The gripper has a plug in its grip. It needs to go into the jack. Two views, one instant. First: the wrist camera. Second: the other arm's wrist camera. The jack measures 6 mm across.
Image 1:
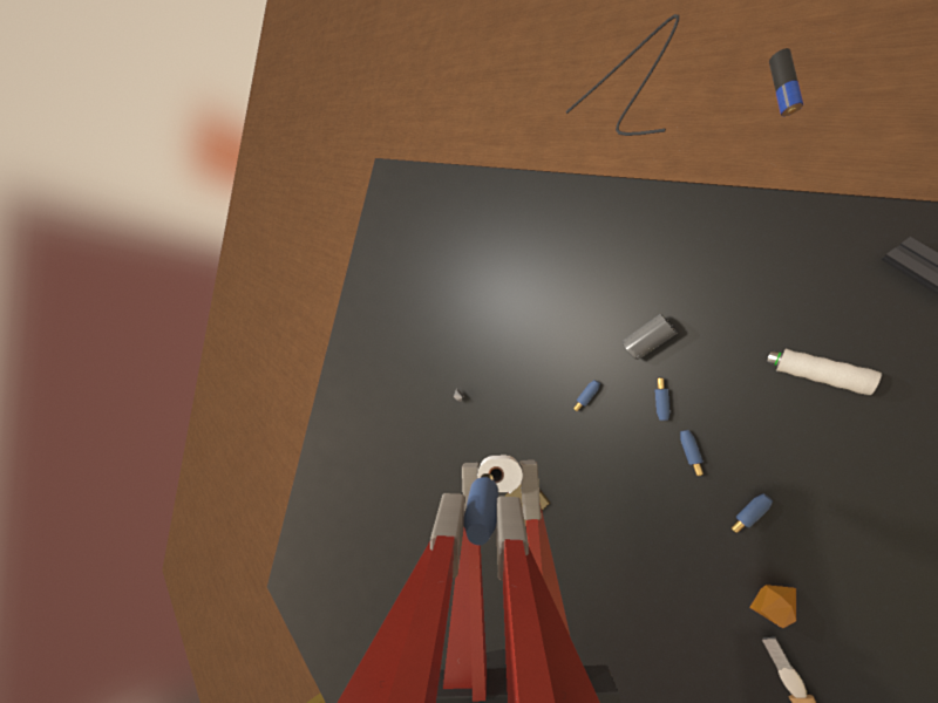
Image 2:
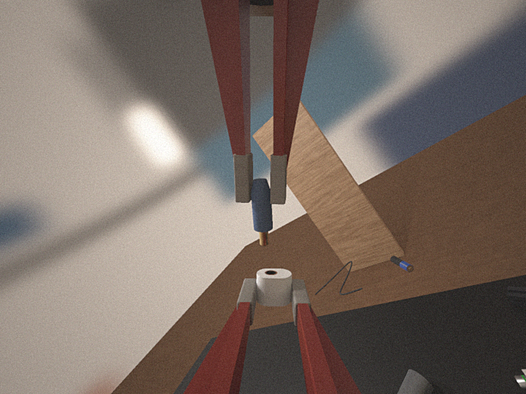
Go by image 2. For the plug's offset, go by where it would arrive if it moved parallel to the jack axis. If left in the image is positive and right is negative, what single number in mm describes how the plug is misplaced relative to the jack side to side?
+4.0 mm

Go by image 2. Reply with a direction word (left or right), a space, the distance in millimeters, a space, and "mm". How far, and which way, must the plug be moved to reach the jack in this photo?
right 4.0 mm

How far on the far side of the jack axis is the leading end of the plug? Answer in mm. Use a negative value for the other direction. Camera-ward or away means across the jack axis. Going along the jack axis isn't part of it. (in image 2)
1.1

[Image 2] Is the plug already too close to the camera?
No

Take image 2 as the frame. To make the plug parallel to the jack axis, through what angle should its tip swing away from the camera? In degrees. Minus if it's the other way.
-16

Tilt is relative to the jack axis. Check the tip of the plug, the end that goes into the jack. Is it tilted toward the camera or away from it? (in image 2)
Away from it
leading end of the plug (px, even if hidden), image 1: [486, 478]
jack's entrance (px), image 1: [496, 474]
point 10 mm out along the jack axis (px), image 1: [496, 477]
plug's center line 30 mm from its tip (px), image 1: [480, 517]
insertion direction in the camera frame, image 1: [0.04, 0.17, 0.98]
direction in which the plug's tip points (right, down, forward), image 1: [0.08, -0.11, 0.99]
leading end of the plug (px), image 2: [264, 244]
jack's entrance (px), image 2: [271, 272]
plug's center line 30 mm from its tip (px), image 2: [261, 196]
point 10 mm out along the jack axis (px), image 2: [271, 256]
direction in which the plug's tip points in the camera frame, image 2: [0.05, 0.95, 0.31]
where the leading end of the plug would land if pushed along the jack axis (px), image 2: [264, 272]
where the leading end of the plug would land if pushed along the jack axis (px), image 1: [487, 472]

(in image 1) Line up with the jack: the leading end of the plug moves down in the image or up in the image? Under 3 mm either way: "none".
none
